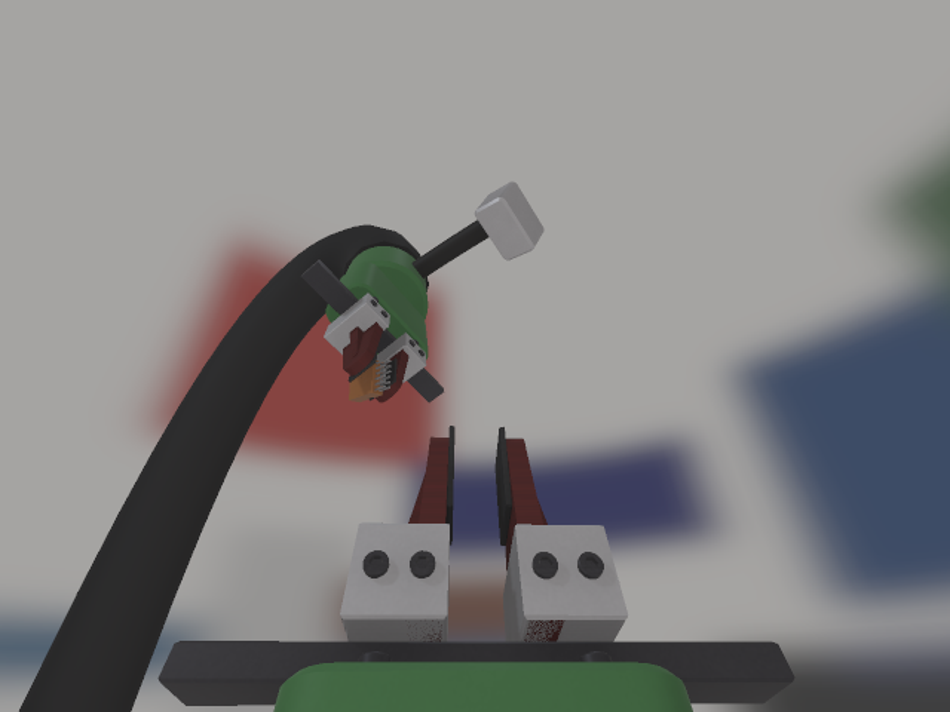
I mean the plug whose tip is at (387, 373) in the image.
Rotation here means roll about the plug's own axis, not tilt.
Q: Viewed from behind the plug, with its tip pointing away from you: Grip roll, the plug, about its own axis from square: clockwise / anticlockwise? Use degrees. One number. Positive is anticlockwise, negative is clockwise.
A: -31.2
